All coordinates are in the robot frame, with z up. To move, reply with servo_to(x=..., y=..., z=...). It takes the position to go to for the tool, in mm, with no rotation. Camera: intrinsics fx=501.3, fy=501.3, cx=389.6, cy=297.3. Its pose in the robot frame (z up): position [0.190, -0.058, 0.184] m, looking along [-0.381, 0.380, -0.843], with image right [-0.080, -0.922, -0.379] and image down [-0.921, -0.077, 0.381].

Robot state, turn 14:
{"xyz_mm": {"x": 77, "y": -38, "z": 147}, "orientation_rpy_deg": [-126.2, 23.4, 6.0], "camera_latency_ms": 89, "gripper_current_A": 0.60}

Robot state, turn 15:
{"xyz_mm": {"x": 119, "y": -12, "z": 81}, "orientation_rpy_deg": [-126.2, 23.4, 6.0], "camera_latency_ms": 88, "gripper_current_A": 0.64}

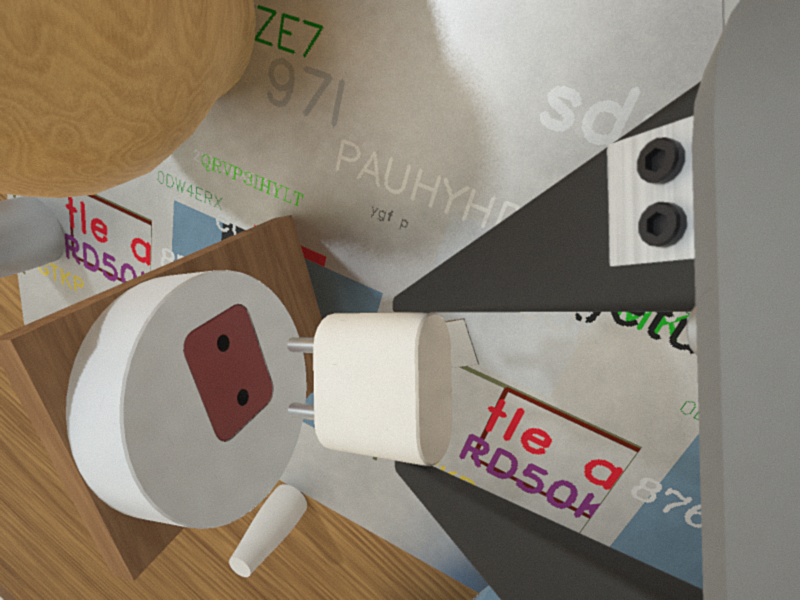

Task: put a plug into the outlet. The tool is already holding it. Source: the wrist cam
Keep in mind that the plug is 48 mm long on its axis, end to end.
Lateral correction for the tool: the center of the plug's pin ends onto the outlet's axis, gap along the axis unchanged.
servo_to(x=122, y=-12, z=82)
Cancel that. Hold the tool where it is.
servo_to(x=119, y=-12, z=81)
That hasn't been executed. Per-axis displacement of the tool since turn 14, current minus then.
{"x": 42, "y": 26, "z": -66}
